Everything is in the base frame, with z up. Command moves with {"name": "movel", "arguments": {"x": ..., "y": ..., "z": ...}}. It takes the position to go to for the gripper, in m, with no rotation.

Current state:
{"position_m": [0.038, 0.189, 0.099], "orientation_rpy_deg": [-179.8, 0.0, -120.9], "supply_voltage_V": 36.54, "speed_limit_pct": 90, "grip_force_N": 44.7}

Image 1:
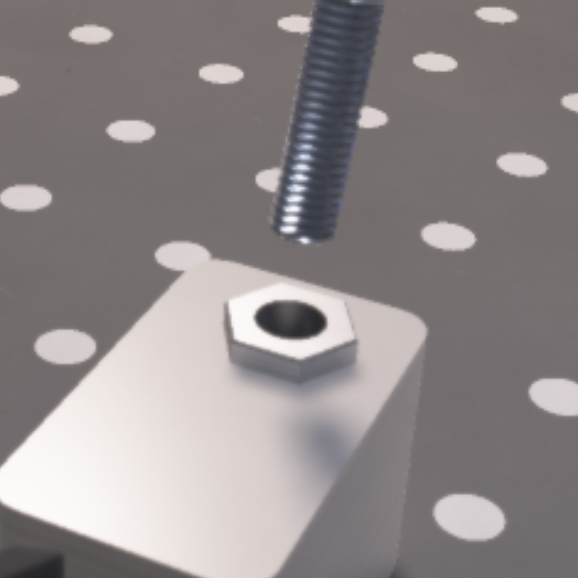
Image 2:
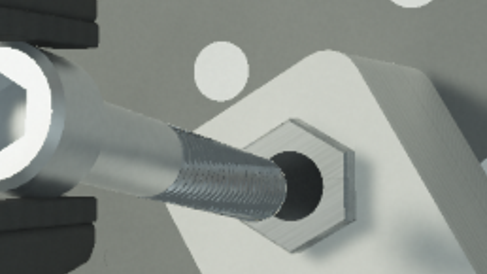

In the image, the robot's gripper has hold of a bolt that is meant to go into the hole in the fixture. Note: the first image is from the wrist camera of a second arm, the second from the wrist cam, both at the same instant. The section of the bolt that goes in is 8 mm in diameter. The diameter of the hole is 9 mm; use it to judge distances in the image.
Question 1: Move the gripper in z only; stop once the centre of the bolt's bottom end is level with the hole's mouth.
{"name": "movel", "arguments": {"x": 0.038, "y": 0.189, "z": 0.086}}
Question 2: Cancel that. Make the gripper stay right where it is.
{"name": "movel", "arguments": {"x": 0.038, "y": 0.189, "z": 0.099}}
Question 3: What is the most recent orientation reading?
[-179.8, 0.0, -120.9]
